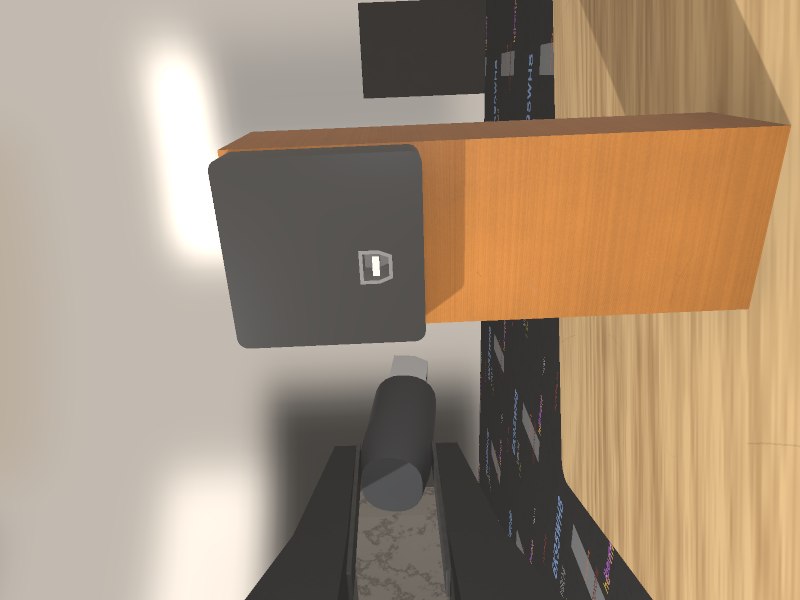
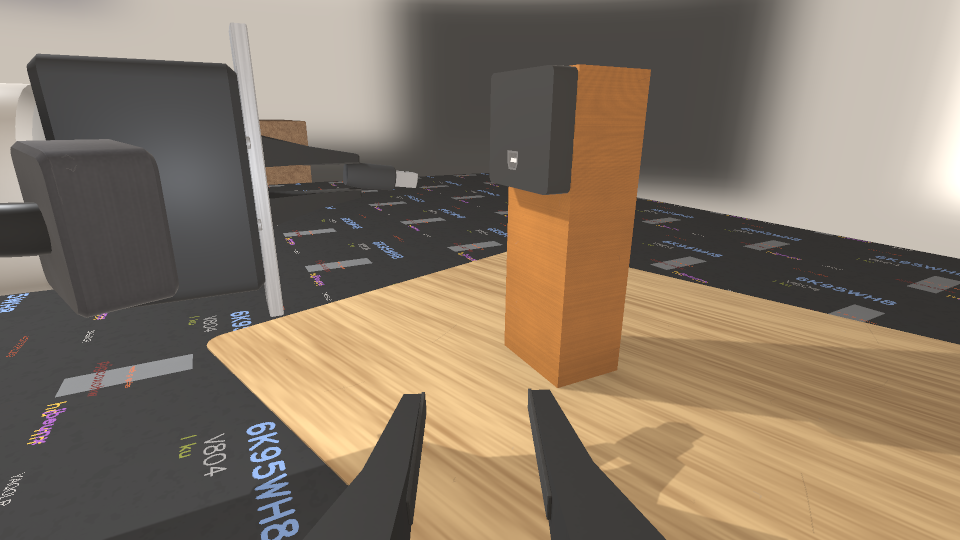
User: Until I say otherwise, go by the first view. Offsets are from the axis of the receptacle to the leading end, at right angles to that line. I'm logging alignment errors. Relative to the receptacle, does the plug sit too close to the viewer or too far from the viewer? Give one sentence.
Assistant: It sits too far from the viewer.
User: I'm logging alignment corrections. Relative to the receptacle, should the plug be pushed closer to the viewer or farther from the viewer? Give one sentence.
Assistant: It should be pushed closer to the viewer.
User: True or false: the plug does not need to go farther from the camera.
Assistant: True
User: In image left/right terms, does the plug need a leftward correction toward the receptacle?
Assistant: Yes
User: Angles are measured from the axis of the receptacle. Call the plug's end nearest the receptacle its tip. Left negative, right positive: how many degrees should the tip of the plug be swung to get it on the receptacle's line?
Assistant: -7.4°
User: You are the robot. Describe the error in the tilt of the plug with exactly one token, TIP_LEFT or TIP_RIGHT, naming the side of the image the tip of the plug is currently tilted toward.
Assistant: TIP_RIGHT
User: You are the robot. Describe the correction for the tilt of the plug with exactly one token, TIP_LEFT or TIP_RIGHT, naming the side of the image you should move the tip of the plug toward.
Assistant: TIP_LEFT
